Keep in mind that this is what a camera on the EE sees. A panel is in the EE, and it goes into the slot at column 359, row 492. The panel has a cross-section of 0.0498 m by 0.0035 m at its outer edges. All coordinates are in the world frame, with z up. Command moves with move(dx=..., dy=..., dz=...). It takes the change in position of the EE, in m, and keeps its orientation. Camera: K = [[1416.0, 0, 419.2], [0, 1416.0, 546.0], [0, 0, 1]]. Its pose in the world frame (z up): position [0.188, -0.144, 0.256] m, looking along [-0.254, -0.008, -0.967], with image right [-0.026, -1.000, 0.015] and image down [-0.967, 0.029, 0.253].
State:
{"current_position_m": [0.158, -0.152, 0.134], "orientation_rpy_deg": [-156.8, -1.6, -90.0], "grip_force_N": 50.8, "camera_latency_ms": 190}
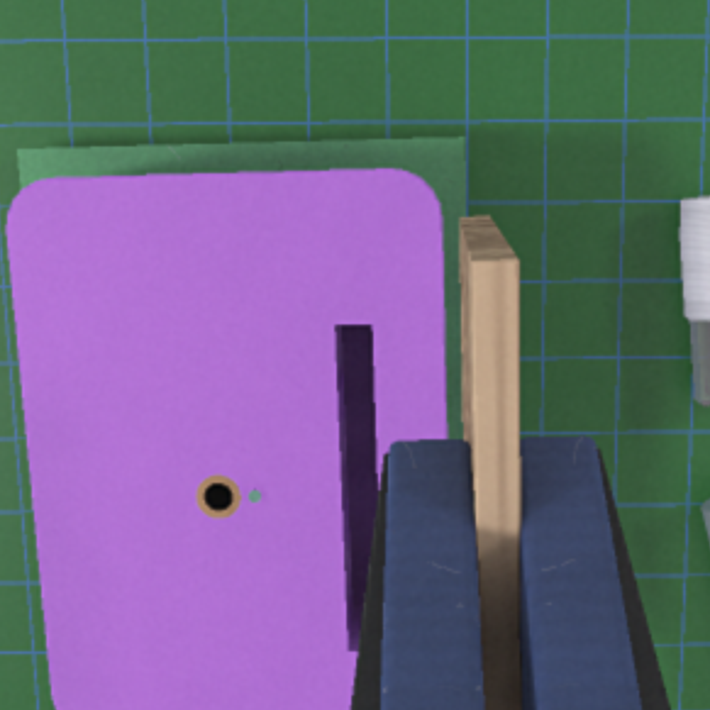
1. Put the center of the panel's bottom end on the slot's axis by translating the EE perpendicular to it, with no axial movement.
move(dx=-0.018, dy=0.016, dz=0.000)
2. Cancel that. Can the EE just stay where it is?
move(dx=0.000, dy=0.000, dz=0.000)
